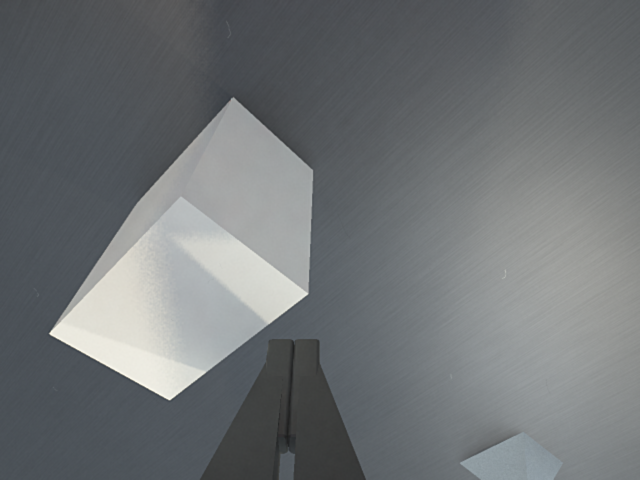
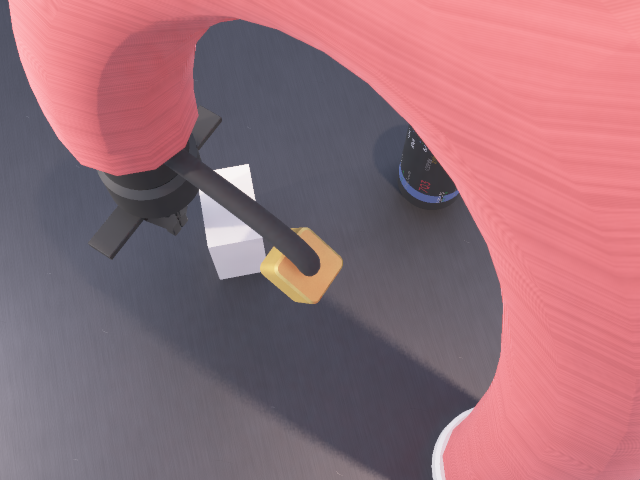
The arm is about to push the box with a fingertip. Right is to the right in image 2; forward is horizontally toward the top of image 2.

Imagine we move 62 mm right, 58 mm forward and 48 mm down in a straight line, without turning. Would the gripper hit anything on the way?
Yes.
